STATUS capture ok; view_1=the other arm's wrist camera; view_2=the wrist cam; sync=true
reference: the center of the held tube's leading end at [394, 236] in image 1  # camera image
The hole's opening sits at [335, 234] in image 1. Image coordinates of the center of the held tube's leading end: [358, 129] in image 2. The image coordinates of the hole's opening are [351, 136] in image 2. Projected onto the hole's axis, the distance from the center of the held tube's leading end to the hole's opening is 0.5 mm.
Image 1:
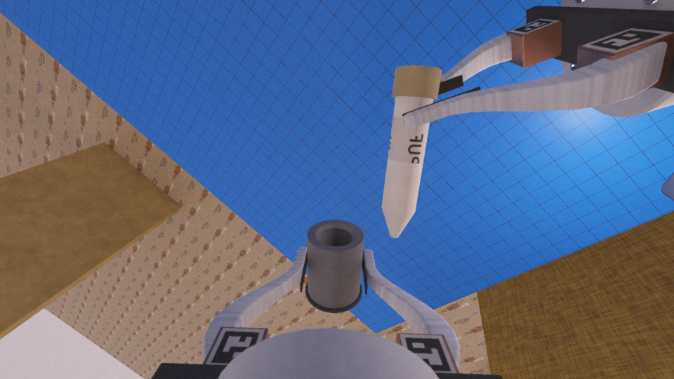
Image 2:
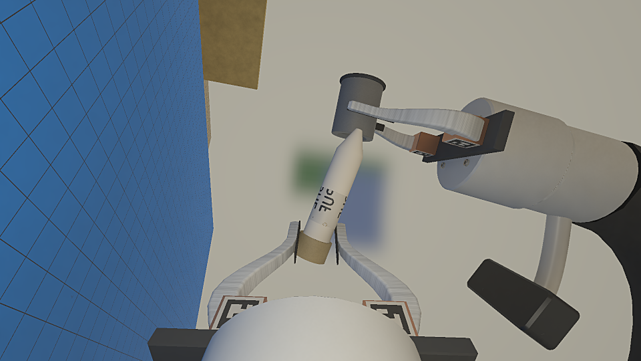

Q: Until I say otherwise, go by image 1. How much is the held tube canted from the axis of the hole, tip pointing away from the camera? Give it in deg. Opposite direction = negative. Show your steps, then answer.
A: If it were straight, the held tube would be seen about 57° from end-on
It's seen about 68° from end-on
Its tail end leans 68 - 57 = 11° farther from the camera, so its tip points closer to the camera
Answer: -11
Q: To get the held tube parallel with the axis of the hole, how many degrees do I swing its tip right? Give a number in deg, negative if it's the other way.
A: 1
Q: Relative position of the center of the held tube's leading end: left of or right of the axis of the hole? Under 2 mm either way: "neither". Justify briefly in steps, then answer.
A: Tip at [394, 236], hole at [335, 234]
Gap along the axis ≈ 0.5 mm
Pushed straight in, it lands at [394, 237]
Its miss has a component of 58.4 px right
Scale that way ≈ 1.89 px/mm
Offset = 58.4 / 1.89 = 30.9 mm
Answer: right
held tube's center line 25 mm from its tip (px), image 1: [400, 190]
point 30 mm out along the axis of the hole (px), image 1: [337, 182]
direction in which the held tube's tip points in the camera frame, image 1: [-0.08, 0.96, 0.25]
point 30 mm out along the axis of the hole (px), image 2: [343, 177]
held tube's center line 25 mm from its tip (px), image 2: [343, 167]
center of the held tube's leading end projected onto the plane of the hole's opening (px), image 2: [359, 129]
